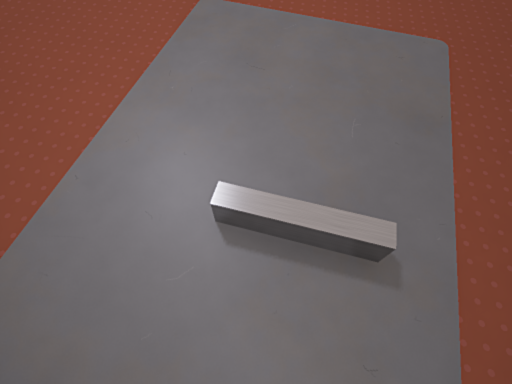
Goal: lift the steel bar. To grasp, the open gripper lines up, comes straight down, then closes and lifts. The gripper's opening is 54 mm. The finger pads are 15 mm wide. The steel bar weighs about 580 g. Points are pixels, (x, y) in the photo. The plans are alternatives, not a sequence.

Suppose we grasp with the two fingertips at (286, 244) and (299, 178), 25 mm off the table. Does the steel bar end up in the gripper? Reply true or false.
true

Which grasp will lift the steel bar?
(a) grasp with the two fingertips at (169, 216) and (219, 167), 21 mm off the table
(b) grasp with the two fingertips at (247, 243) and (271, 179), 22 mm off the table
(b)

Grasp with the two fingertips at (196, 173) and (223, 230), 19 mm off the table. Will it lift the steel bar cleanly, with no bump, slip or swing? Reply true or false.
false

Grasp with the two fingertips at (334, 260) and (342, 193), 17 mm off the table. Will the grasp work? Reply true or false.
true

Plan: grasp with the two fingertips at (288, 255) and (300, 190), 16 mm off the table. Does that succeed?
Yes

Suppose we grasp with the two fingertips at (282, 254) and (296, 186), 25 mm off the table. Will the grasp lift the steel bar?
Yes.

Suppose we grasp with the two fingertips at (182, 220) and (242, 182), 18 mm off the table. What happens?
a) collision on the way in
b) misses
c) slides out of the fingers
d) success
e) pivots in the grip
c

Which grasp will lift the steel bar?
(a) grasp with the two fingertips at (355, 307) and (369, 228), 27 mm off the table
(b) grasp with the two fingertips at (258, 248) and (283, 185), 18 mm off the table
(b)
